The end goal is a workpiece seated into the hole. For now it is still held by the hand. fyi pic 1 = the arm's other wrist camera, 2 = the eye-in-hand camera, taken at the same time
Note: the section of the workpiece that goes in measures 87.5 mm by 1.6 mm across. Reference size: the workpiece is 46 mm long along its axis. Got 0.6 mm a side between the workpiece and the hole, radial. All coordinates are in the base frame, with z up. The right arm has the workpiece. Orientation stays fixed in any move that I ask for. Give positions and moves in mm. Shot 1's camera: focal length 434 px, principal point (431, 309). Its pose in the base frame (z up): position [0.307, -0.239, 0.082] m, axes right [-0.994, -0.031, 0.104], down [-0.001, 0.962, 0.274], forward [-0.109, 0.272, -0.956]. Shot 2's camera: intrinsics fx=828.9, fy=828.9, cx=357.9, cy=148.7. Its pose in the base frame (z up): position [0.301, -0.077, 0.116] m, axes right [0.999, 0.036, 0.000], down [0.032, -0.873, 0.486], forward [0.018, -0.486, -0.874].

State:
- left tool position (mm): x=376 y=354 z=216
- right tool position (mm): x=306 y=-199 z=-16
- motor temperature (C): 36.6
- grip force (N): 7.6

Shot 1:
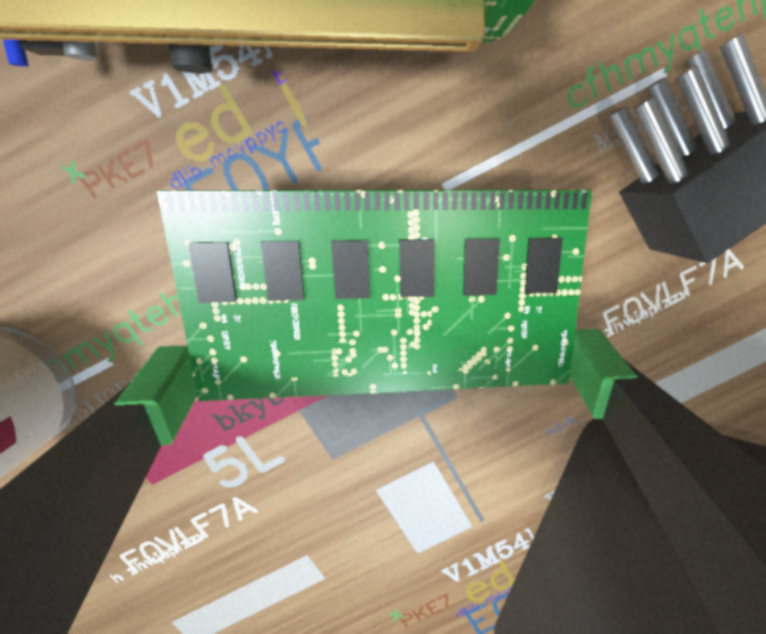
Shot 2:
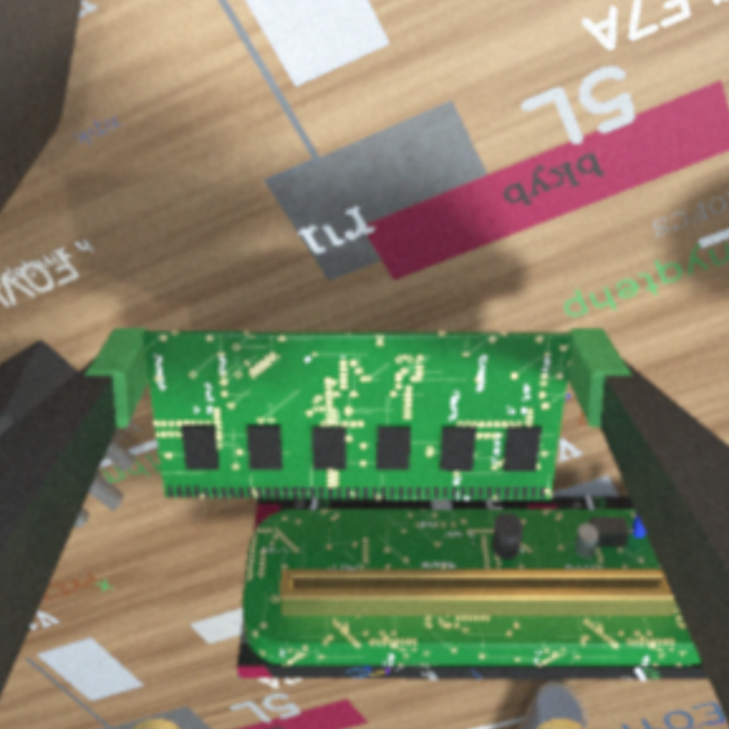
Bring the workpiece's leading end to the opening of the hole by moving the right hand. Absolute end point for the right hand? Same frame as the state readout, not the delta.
x=335 y=-223 z=-12
